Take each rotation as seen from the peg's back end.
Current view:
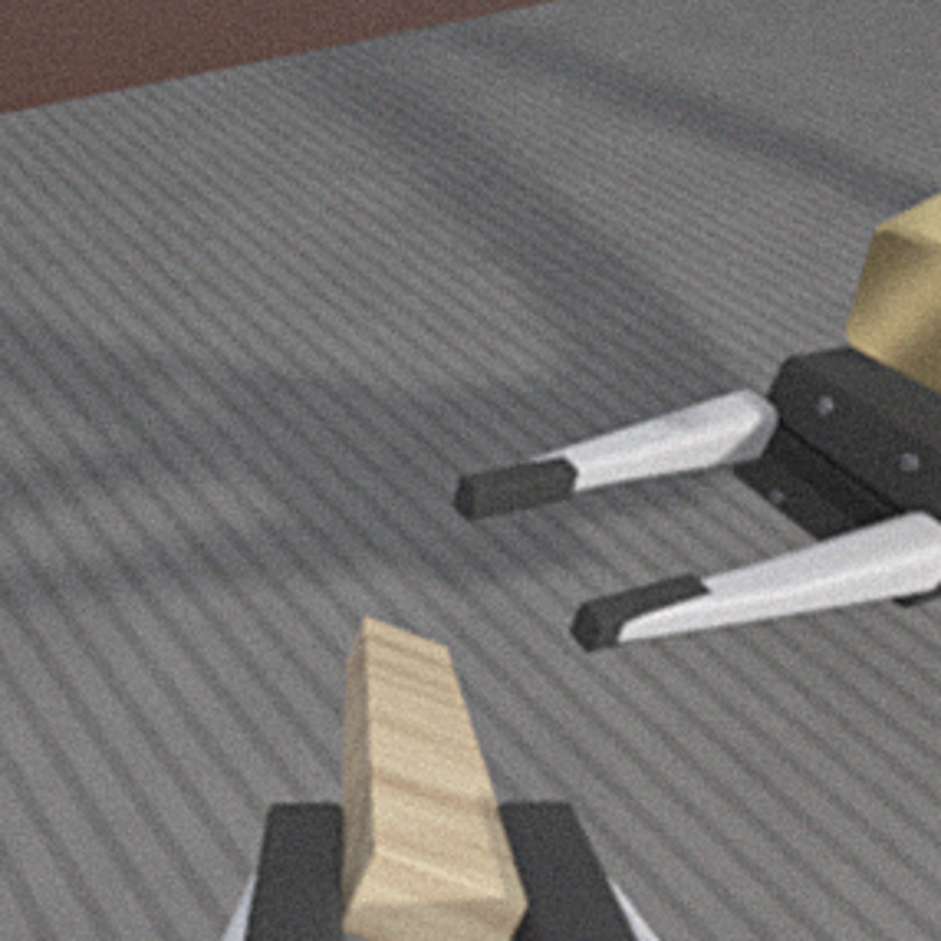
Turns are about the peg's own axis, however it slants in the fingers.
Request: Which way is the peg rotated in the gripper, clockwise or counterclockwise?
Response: Clockwise
